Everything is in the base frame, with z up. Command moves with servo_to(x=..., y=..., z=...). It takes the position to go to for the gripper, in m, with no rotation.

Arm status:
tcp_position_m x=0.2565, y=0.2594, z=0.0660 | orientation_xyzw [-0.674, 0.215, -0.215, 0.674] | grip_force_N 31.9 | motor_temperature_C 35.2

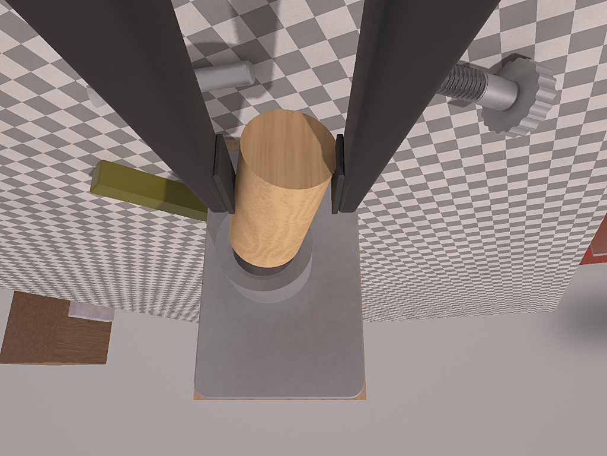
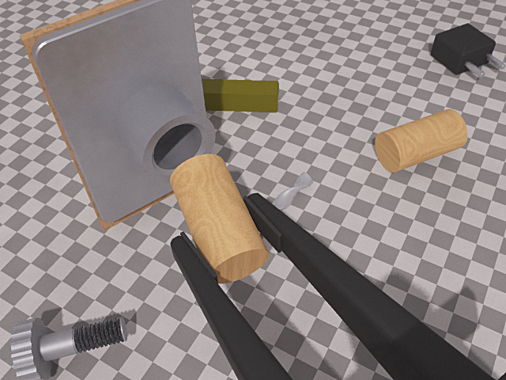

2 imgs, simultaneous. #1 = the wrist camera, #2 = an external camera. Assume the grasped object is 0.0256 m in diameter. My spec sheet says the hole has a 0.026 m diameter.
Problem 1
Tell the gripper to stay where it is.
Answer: servo_to(x=0.2565, y=0.2594, z=0.0660)
